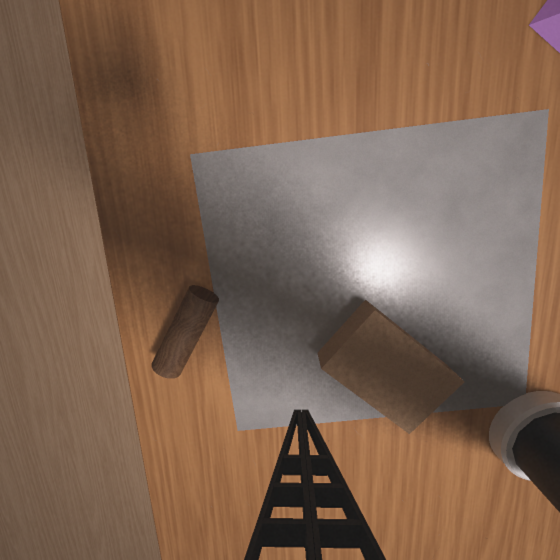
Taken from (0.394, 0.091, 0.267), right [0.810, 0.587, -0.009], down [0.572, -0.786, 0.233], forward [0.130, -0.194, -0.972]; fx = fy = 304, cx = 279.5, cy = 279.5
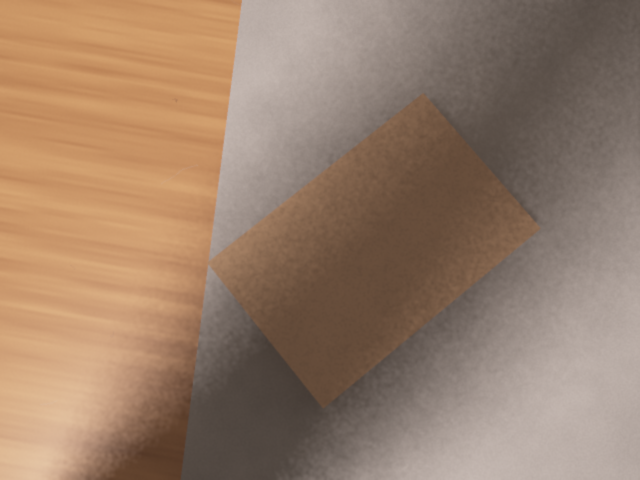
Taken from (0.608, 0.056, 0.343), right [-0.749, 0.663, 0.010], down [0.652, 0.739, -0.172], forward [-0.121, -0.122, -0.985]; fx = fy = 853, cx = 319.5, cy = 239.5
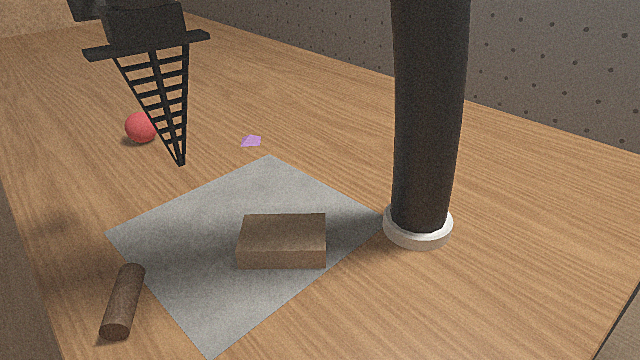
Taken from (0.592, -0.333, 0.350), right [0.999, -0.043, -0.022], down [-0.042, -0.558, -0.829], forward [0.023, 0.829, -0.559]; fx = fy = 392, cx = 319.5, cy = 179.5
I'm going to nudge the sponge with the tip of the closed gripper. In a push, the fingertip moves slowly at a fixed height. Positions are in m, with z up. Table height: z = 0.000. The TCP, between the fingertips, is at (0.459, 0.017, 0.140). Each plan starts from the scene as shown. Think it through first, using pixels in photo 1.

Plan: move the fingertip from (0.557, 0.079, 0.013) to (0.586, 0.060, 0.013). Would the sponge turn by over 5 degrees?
Center of mass: (387, 366)
Path: (422, 328) to (431, 362)
Looking along the push, its line passes 0.040 m left of the center of mass.
Pushing on the left turns it clockwise.
Answer: Yes.

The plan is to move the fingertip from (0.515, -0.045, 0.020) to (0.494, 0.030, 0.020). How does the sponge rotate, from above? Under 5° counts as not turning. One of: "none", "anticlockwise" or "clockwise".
Center of mass: (387, 366)
Path: (301, 407) to (333, 334)
Looking along the push, its line passes 0.060 m left of the center of mass.
Pushing on the left turns it clockwise.
Answer: clockwise
